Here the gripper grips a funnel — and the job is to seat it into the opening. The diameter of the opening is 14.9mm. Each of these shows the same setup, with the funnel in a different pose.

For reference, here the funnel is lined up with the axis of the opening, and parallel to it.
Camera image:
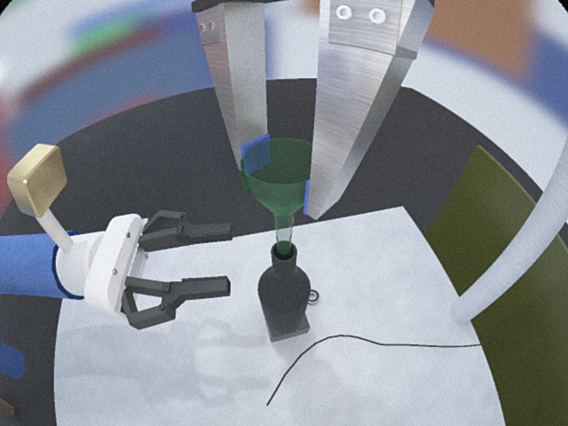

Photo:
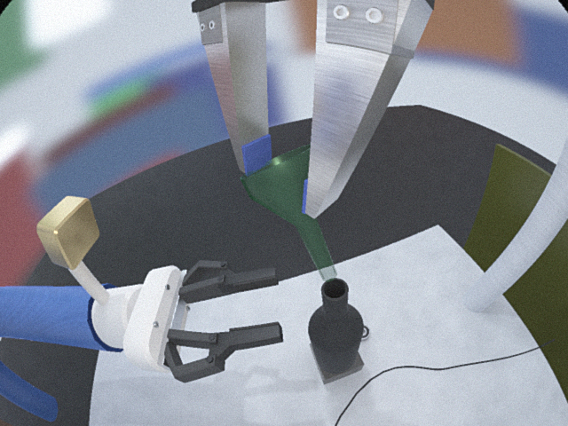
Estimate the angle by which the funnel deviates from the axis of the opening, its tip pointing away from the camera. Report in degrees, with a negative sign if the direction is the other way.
-13
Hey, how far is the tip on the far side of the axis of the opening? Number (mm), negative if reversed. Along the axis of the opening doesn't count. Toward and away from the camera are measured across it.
-3.1
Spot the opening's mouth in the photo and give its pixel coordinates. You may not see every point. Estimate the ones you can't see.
(334, 288)
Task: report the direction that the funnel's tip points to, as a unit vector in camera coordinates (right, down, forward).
[0.41, 0.84, 0.35]
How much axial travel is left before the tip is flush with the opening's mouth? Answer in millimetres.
18.3 mm
